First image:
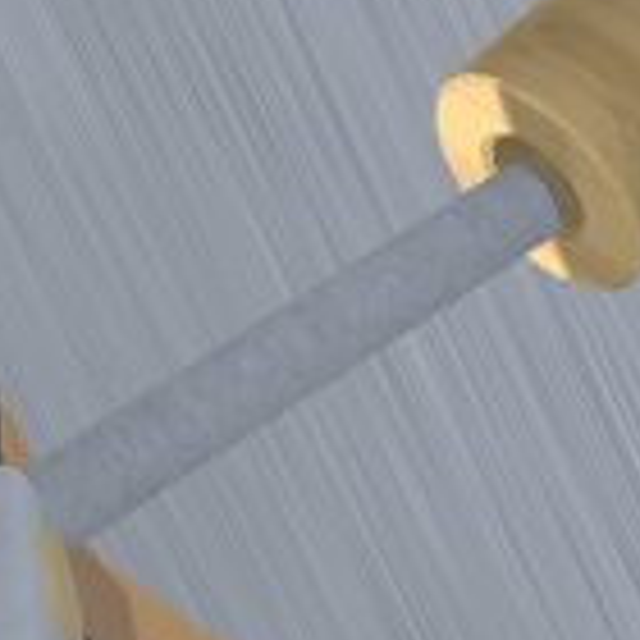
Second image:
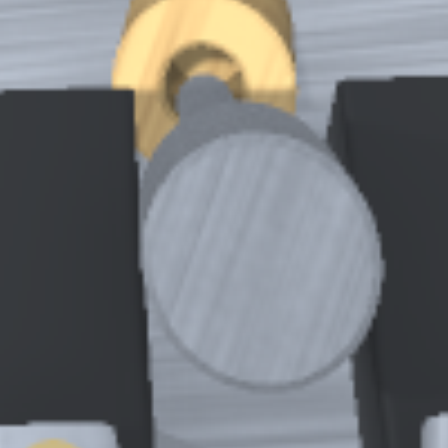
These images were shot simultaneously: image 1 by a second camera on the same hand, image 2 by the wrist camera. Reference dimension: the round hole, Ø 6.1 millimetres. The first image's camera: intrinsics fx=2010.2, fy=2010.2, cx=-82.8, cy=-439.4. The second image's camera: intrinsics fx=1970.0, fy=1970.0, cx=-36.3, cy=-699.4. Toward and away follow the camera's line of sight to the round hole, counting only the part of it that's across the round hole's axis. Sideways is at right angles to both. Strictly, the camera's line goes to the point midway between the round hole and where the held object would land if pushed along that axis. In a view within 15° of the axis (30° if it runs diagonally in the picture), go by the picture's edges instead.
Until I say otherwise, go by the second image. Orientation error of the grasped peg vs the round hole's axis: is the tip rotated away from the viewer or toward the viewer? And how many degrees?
9 degrees away
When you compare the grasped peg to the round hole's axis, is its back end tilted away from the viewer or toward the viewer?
toward
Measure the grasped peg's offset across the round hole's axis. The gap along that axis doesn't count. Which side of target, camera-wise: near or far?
Far.
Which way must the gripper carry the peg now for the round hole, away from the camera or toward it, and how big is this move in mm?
Toward the camera, 1 mm.
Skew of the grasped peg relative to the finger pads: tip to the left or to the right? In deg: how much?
0 degrees
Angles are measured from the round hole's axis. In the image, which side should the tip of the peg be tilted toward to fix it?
Right
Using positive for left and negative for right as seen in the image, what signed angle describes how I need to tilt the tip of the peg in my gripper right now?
-3°
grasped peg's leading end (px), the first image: [540, 195]
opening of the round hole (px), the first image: [532, 186]
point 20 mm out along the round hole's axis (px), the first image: [286, 420]
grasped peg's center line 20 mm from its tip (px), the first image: [247, 381]
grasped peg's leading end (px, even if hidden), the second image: [204, 102]
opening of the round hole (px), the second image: [203, 88]
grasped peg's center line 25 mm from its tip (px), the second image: [224, 156]
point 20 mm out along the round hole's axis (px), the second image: [195, 174]
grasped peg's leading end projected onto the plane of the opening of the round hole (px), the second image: [205, 101]
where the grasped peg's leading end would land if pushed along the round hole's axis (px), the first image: [544, 190]
